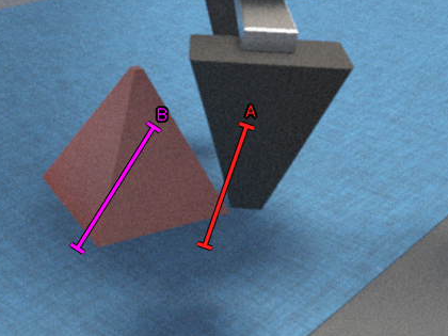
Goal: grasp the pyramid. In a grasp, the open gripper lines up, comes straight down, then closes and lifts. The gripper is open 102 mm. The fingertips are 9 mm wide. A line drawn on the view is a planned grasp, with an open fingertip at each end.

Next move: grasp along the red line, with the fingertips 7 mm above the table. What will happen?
A finger catches its edge, and pushes it aside.
